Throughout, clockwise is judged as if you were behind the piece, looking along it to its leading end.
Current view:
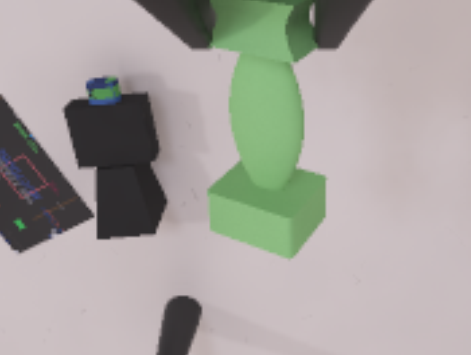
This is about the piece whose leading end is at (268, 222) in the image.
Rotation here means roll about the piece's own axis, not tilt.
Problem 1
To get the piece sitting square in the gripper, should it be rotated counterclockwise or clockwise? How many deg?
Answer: 27 deg counterclockwise

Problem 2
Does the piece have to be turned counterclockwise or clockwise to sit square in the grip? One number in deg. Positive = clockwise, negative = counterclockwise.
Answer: -27
